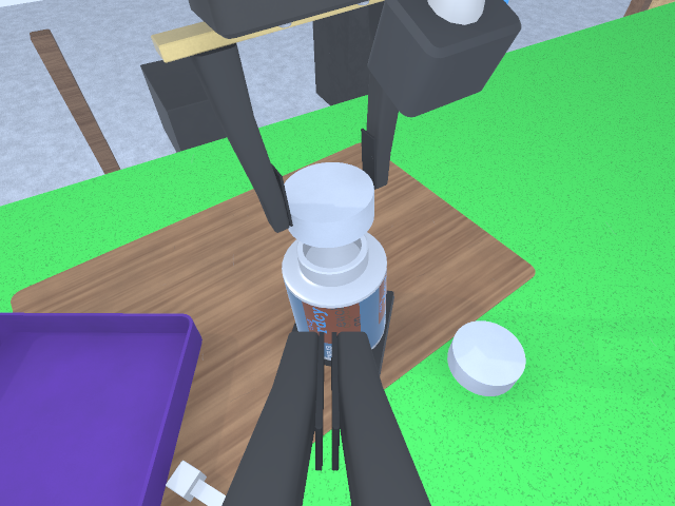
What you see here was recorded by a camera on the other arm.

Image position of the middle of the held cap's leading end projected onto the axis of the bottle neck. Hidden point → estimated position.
(327, 213)
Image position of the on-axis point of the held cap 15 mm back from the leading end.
(327, 197)
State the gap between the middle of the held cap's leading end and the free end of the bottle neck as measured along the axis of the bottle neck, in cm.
2.97 cm
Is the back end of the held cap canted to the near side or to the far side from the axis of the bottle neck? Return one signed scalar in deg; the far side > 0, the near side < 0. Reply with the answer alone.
0.0
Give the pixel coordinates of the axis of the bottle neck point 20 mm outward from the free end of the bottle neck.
(329, 224)
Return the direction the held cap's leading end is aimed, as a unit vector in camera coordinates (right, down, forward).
[0.07, 0.67, 0.74]
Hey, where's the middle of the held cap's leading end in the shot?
(330, 215)
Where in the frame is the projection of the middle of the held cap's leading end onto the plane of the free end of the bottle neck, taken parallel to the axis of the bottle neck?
(333, 247)
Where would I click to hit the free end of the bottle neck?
(331, 245)
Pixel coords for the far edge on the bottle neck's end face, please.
(329, 221)
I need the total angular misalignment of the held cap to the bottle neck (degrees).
0.0 degrees
